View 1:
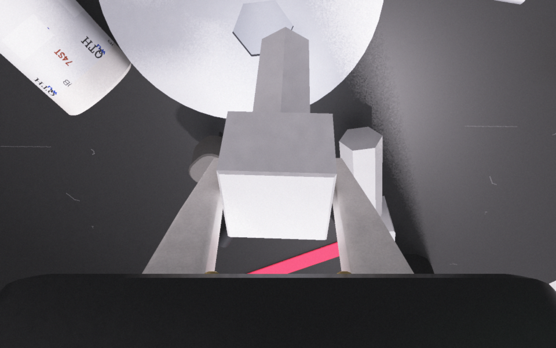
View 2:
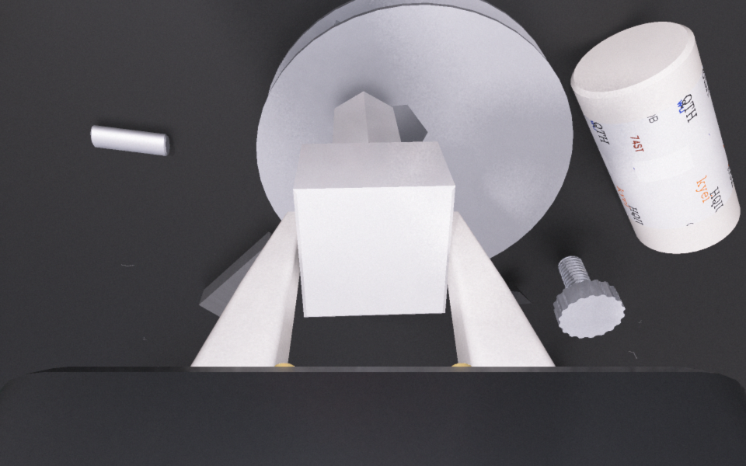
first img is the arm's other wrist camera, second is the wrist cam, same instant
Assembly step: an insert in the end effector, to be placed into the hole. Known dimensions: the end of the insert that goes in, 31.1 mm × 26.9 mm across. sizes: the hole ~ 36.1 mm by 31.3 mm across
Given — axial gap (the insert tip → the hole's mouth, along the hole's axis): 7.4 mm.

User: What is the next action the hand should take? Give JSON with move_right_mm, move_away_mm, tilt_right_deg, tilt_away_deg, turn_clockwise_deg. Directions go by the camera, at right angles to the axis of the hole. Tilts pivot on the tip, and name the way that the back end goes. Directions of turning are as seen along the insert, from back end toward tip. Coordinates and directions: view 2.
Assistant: {"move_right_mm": 12.9, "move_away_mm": 10.4, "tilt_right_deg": -3, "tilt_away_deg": 9, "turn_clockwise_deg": 24}
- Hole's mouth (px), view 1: (262,29)
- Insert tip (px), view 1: (285,51)
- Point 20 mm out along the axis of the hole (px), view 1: (261,42)
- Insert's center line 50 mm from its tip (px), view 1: (282,106)
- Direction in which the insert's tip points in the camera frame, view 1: [0.04, -0.75, 0.66]
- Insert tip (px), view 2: (363,124)
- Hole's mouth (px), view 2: (391,135)
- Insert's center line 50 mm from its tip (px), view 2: (367,167)
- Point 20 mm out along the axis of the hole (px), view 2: (392,157)
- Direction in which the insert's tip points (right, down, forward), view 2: [-0.04, -0.51, 0.86]
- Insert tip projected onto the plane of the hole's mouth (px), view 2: (364,116)
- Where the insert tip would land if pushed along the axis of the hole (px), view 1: (285,46)
